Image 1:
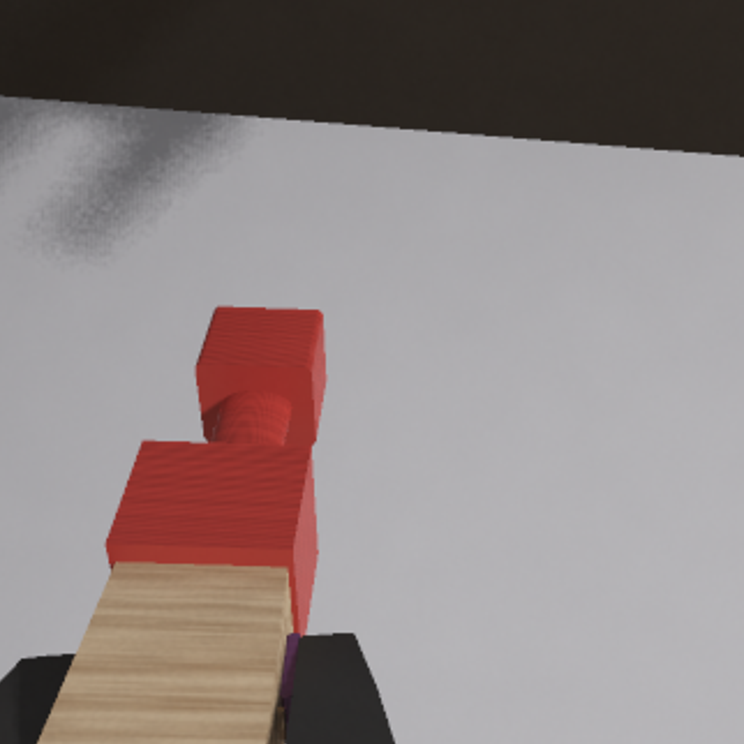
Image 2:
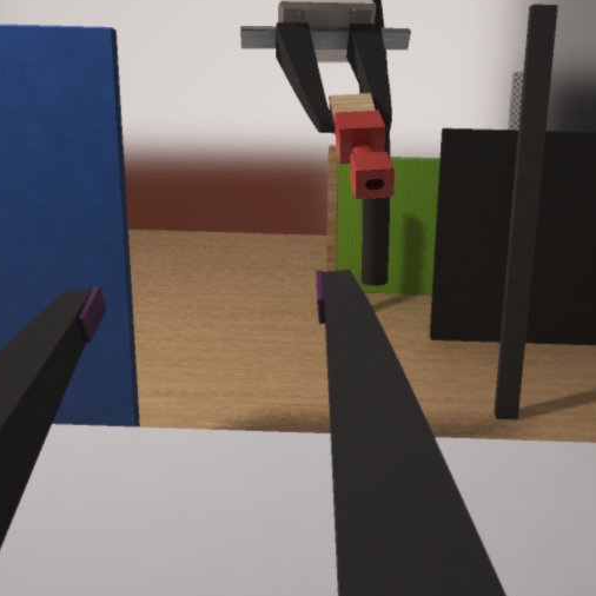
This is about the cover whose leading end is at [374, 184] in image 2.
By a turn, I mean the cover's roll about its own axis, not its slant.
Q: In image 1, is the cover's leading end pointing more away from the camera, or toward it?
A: Away

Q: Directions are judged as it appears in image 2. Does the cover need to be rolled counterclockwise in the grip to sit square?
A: No
